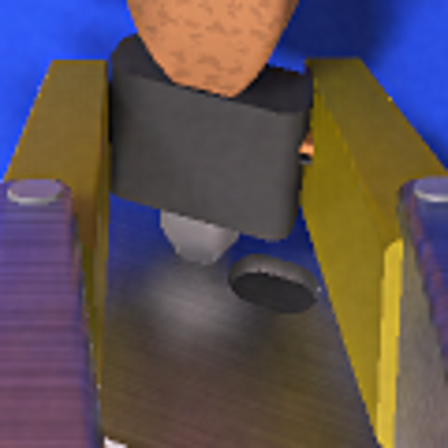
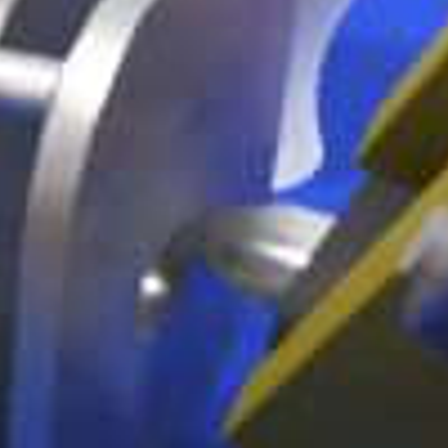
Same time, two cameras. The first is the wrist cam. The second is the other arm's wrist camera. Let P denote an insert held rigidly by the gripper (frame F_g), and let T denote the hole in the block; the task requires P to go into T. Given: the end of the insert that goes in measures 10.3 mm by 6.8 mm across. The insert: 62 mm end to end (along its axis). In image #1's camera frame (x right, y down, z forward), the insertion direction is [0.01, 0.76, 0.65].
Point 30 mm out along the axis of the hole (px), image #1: [290, 109]
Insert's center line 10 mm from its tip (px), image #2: [325, 270]
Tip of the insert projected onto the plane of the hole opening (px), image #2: [211, 233]
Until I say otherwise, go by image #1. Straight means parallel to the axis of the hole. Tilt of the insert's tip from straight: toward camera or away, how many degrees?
Toward, 4°
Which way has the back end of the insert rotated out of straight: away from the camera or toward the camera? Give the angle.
Away from the camera, 4°
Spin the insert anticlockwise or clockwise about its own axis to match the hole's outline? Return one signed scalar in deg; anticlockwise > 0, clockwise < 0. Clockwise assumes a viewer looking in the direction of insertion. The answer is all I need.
-2
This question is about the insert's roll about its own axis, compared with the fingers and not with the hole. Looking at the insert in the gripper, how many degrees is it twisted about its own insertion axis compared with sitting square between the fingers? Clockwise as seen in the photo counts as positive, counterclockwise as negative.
21°
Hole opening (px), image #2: [166, 280]
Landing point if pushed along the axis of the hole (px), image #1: [197, 253]
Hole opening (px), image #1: [273, 283]
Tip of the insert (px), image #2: [215, 234]
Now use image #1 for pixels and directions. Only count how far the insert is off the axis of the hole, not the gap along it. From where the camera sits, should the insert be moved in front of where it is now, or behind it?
in front
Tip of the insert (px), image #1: [197, 252]
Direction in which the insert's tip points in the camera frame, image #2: [-0.87, -0.36, 0.34]
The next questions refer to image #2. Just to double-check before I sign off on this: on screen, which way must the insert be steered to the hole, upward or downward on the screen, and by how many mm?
Downward, 4.7 mm
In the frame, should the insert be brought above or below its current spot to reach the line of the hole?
Below
